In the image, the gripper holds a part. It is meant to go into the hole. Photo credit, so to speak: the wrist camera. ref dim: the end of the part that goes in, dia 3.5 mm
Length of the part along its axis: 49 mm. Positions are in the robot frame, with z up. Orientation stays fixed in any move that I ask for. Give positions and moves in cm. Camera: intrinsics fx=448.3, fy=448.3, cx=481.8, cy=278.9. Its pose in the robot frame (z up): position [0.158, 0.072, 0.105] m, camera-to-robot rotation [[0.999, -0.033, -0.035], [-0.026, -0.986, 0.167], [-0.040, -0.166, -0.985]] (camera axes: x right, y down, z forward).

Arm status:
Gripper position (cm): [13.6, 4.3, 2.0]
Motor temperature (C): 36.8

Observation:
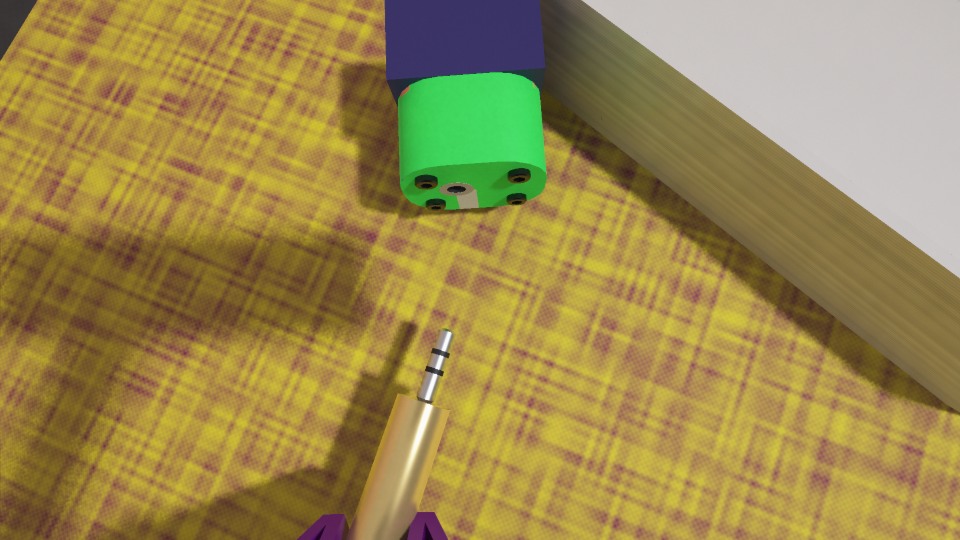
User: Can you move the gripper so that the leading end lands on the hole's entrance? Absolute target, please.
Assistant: [13.8, 7.0, 2.3]
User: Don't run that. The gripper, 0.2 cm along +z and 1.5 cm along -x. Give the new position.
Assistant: [12.1, 4.3, 2.2]
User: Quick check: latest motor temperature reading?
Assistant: 36.8 C
